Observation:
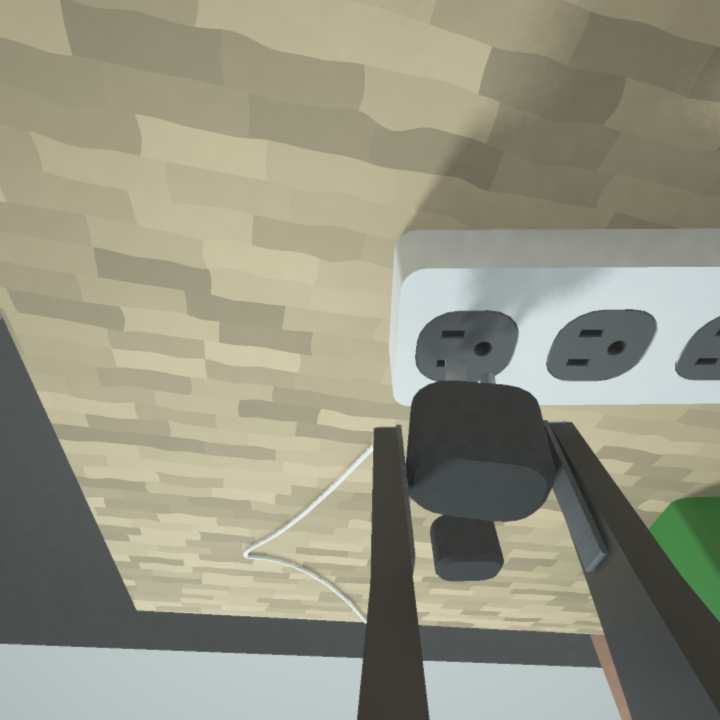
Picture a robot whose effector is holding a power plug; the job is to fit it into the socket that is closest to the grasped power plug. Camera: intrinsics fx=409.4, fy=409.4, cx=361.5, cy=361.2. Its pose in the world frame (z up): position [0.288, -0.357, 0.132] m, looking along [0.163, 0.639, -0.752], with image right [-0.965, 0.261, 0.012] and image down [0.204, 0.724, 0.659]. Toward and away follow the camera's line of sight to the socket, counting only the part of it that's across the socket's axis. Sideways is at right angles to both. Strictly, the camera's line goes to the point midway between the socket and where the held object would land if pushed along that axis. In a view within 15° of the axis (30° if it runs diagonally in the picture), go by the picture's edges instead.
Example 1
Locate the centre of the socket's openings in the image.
[465, 349]
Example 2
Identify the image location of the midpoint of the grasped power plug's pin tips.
[468, 375]
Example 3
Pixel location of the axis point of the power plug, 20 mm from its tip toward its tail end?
[471, 421]
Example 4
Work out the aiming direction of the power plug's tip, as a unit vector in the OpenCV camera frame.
[0.15, -0.64, 0.75]
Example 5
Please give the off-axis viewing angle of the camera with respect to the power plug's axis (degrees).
42
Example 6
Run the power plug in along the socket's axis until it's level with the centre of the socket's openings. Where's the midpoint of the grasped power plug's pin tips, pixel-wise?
[463, 358]
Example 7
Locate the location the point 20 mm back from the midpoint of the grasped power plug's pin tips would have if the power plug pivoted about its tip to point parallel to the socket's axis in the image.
[483, 422]
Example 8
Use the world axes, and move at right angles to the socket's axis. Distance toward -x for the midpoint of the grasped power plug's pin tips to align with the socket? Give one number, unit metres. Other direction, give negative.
0.0012
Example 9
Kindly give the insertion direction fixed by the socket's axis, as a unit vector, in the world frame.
[0.00, 0.00, -1.00]
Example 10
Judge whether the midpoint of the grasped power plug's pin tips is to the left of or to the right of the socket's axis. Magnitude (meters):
0.0016 m left
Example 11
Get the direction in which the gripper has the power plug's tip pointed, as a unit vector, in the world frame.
[-0.16, 0.05, -0.99]
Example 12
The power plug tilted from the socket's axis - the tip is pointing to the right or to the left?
Right
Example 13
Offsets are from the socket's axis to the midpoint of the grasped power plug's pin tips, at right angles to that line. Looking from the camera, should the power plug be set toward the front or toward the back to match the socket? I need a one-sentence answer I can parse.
It should be set toward the front.
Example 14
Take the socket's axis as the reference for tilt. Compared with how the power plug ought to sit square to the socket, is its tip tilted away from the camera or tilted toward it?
Away from the camera
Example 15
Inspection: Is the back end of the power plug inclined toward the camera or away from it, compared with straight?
The back end is inclined 4° toward the camera.
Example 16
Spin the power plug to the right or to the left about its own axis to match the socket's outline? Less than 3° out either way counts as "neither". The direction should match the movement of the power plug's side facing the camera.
neither
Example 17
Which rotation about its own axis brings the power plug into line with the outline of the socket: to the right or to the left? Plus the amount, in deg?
2° right
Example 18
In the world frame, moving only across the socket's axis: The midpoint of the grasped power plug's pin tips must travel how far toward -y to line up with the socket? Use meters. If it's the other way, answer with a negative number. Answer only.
0.0038
